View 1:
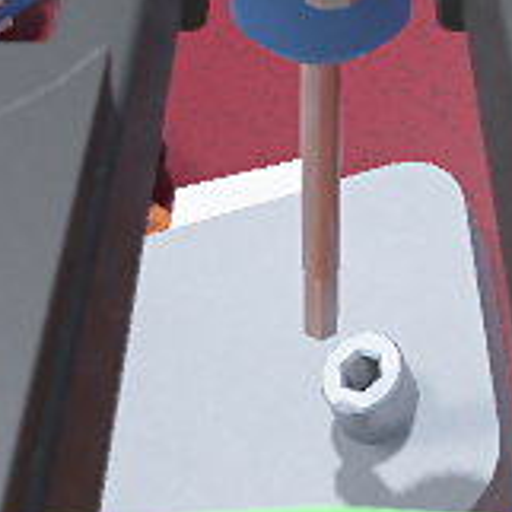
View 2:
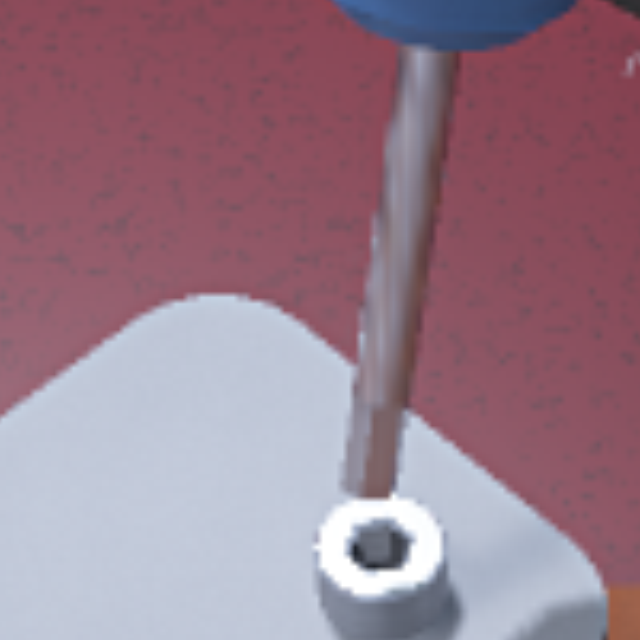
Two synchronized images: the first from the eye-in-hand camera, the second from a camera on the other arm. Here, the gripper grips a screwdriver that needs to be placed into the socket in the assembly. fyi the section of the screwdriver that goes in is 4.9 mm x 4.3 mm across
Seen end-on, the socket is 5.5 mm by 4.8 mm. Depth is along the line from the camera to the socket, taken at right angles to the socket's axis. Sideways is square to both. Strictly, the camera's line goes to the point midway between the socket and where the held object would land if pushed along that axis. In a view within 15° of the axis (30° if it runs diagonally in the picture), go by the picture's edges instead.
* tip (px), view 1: (321, 328)
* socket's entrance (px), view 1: (360, 370)
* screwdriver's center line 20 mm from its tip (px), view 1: (321, 199)
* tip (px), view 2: (368, 489)
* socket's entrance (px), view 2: (379, 545)
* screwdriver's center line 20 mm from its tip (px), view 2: (396, 286)
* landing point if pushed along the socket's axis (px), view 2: (373, 563)
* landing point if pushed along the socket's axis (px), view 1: (348, 380)
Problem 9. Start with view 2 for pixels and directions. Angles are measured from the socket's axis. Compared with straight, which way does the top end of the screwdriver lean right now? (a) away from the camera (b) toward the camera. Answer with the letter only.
a
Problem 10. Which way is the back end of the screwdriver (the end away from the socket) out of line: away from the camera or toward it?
Away from the camera
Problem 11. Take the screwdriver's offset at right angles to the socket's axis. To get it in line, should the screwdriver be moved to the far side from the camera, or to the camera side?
To the far side from the camera, 2 mm.
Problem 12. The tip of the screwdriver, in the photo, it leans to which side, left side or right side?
left
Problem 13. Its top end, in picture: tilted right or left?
right
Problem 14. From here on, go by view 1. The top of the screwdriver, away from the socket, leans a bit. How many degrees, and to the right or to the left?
22° to the right
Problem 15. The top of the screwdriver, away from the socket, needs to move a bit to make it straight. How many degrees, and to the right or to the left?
22° to the left
